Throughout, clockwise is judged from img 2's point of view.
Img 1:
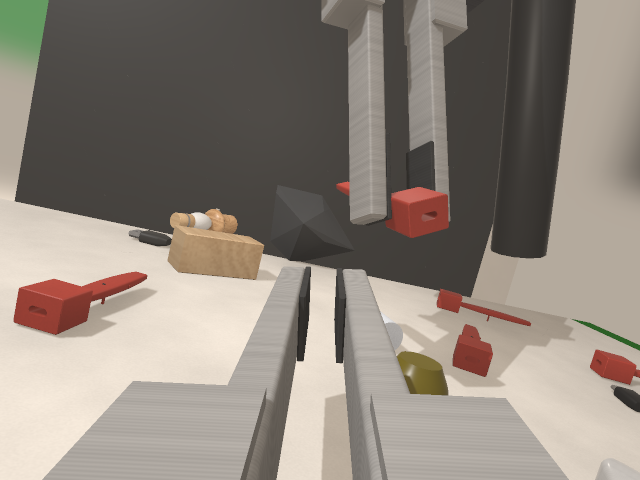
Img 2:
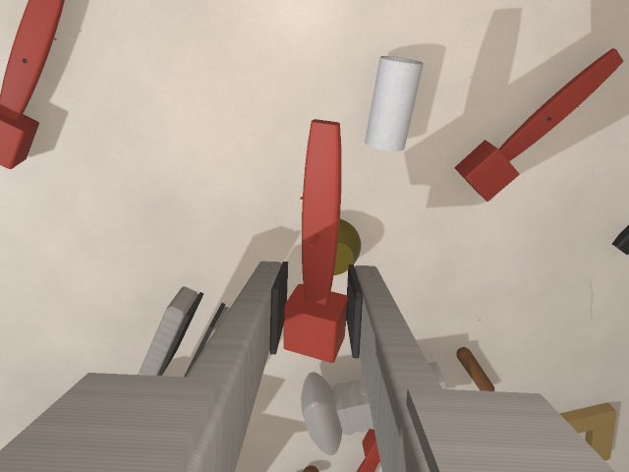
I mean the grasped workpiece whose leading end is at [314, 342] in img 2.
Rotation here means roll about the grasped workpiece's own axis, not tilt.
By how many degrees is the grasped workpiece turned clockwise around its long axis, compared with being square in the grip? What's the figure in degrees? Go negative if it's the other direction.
18
